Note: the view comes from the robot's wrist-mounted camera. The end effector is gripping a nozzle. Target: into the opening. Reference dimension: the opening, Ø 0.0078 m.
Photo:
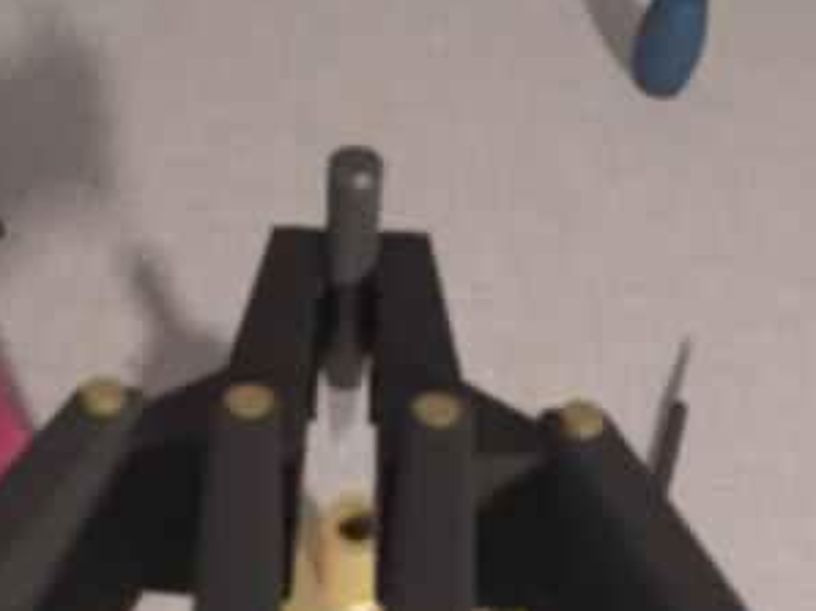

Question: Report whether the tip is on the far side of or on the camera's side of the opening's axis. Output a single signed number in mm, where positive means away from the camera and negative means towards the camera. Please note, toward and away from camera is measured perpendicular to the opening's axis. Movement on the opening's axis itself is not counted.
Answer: +11
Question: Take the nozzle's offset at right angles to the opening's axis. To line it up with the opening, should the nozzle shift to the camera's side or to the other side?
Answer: the camera's side
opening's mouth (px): (356, 523)
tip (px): (338, 457)
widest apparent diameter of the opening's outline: 43 px
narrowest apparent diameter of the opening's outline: 38 px
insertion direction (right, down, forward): [-0.02, 0.65, 0.76]
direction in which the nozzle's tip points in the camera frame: [-0.03, 0.65, 0.76]
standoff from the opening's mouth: 6 mm
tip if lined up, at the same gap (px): (357, 510)
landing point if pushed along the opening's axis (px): (337, 471)
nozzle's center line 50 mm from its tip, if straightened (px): (345, 298)
